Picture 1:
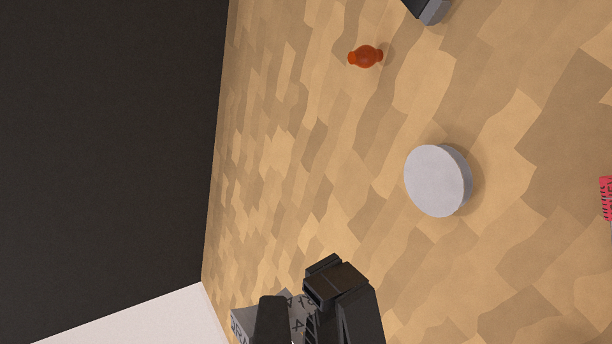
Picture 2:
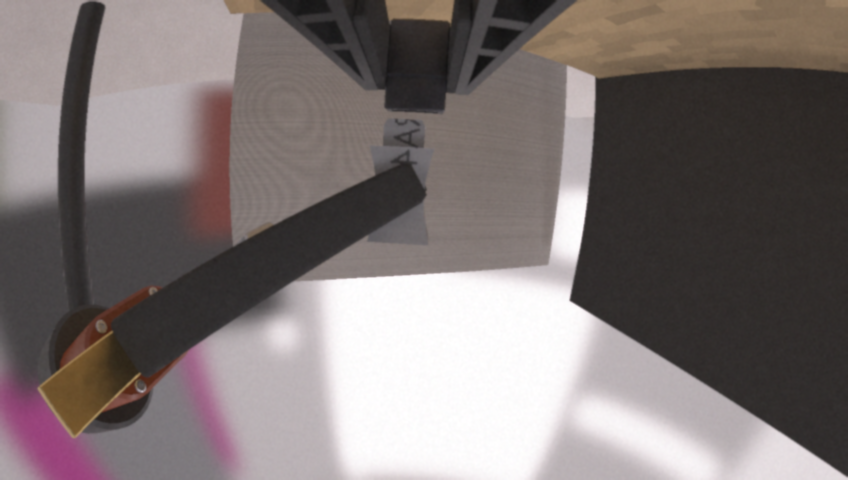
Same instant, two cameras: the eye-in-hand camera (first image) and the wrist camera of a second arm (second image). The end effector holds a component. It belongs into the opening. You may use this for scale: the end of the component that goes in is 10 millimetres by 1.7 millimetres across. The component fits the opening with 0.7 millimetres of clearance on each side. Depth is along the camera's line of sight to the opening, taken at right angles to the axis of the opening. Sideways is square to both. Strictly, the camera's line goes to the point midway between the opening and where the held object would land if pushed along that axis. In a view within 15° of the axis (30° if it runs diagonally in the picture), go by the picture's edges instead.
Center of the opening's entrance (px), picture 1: (311, 295)
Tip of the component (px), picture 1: (310, 301)
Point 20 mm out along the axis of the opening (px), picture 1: (267, 314)
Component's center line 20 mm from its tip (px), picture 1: (264, 322)
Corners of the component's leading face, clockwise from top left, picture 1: (304, 293), (316, 307), (316, 310), (304, 296)
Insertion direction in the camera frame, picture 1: [0.83, -0.20, 0.52]
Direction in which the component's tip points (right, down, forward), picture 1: [0.83, -0.20, 0.52]
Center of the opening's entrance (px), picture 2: (414, 111)
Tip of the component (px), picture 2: (405, 119)
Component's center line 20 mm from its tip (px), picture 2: (400, 199)
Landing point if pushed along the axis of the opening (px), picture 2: (405, 110)
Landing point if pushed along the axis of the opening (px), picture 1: (314, 299)

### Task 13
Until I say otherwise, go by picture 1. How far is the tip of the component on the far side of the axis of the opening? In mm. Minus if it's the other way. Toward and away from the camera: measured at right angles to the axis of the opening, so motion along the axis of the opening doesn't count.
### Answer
-1.0

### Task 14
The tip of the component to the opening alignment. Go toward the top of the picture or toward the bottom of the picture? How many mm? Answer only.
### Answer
2.0 mm up

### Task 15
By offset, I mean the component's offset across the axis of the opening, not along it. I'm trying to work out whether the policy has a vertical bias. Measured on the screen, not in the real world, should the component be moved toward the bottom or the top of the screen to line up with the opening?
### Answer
Top

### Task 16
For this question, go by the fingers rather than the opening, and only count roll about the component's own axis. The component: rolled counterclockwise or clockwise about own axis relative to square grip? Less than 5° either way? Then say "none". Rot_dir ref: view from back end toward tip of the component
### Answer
none

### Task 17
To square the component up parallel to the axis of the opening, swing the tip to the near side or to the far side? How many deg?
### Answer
0°

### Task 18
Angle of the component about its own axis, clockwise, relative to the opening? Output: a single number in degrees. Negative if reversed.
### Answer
0

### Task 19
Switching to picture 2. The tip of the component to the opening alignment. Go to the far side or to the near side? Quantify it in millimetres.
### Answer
0.4 mm to the far side
